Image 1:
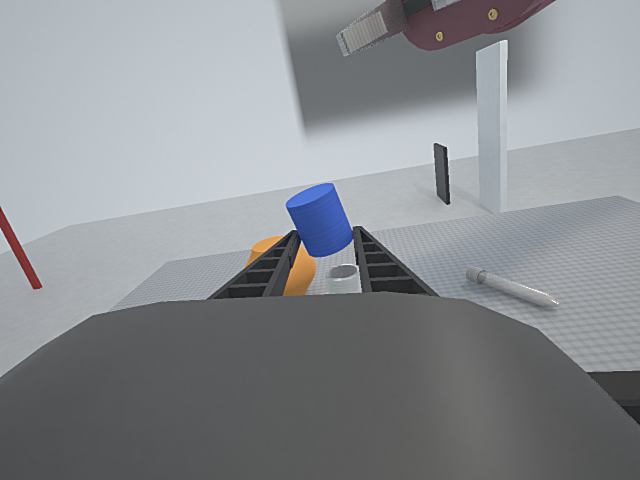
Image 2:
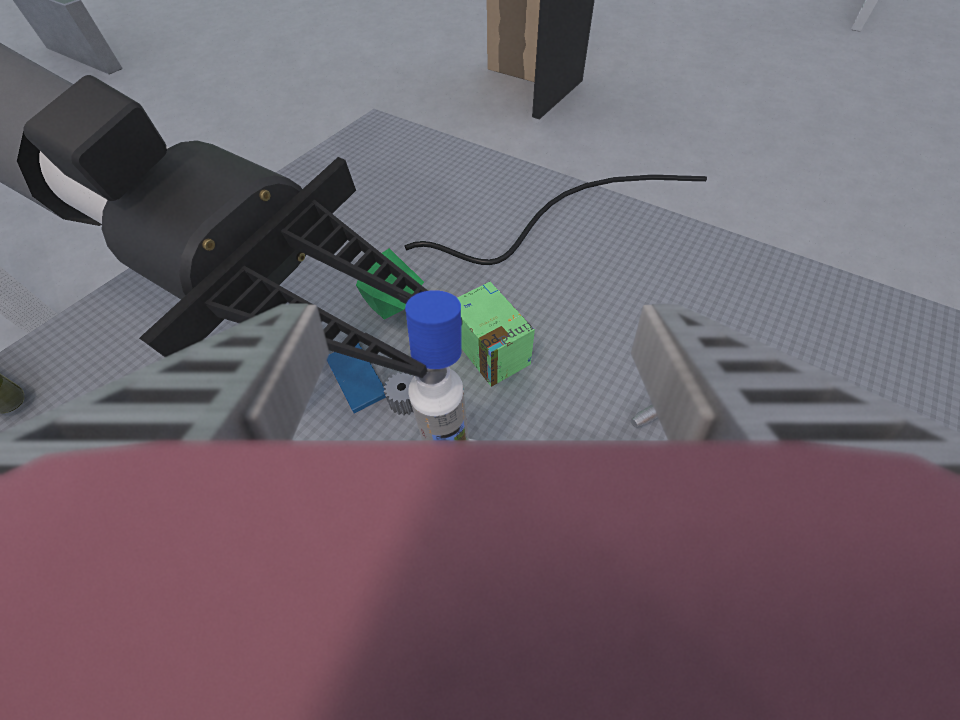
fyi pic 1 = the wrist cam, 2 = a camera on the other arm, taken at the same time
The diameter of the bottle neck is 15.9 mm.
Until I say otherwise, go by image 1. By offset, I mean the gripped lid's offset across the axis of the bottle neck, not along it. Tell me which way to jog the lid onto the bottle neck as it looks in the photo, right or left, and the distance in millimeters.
Right, 2.8 millimeters

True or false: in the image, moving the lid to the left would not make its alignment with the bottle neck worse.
False

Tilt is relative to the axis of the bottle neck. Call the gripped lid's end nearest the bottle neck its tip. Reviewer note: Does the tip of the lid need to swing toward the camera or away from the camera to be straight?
The tip needs to swing 3° toward the camera.

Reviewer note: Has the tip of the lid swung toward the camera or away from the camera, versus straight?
The tip has swung 3° away from the camera.

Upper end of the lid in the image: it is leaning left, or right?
left

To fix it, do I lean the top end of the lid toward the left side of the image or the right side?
Right side

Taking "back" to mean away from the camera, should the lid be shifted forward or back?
forward
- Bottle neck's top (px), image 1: (342, 271)
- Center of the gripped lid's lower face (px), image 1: (330, 244)
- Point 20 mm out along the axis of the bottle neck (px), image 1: (334, 229)
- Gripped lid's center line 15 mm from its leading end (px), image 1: (317, 213)
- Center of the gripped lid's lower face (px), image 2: (436, 352)
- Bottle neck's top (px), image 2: (432, 372)
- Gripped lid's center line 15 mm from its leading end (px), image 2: (434, 324)
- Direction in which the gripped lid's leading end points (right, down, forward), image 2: [-0.02, 0.73, 0.68]
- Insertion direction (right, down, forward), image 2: [0.03, 0.57, 0.82]
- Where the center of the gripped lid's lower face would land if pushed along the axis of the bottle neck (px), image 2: (439, 369)
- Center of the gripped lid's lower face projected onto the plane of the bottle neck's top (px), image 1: (335, 270)

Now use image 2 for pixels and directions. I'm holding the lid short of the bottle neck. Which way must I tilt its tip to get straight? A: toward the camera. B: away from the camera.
B

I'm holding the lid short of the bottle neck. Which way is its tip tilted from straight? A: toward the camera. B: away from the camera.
A
